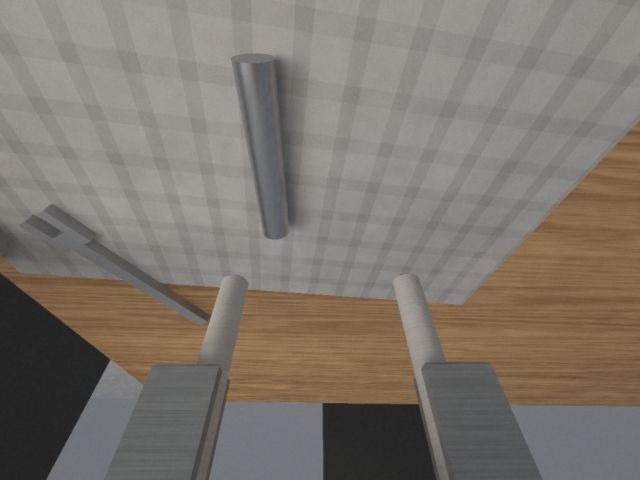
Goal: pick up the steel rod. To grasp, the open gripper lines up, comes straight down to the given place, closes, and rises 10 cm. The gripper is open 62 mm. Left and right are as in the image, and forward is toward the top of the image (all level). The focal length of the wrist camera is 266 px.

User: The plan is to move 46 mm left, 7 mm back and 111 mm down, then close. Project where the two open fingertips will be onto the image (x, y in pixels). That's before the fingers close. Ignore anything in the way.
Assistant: (216, 164) and (299, 163)

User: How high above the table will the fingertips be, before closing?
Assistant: 10 mm

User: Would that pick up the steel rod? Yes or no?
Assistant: Yes

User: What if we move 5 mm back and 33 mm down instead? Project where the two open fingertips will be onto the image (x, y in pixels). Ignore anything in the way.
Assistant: (262, 234) and (378, 233)

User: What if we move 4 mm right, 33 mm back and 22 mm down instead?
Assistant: (273, 282) and (380, 281)
